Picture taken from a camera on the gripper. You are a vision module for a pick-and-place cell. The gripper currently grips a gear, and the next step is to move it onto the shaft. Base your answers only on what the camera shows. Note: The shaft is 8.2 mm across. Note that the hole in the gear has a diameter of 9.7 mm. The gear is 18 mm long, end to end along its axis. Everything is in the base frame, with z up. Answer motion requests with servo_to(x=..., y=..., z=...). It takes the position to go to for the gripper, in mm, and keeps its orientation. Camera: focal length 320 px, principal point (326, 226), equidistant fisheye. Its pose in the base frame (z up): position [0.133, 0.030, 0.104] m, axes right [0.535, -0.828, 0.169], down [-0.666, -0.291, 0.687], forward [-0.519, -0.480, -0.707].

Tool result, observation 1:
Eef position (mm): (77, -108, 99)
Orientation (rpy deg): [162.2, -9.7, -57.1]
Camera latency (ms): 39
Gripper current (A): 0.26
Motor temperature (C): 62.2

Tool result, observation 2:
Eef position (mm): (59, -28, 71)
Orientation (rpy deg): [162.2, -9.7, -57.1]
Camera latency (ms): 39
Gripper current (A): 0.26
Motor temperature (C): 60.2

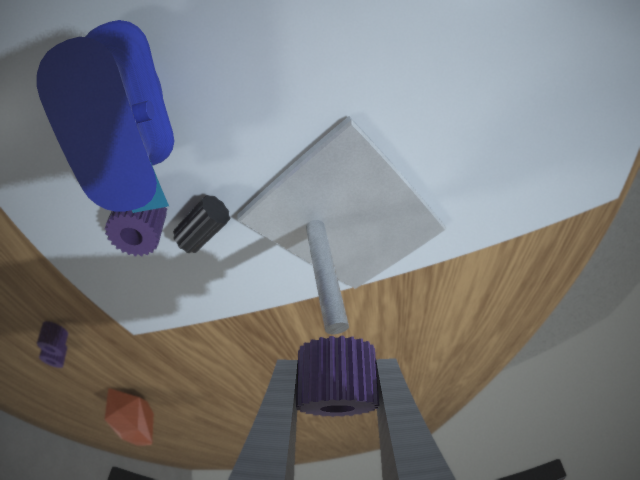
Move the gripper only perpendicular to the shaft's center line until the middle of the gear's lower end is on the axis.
servo_to(x=55, y=-33, z=71)

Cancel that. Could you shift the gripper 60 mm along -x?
servo_to(x=-1, y=-28, z=71)

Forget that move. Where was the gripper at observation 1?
(77, -108, 99)
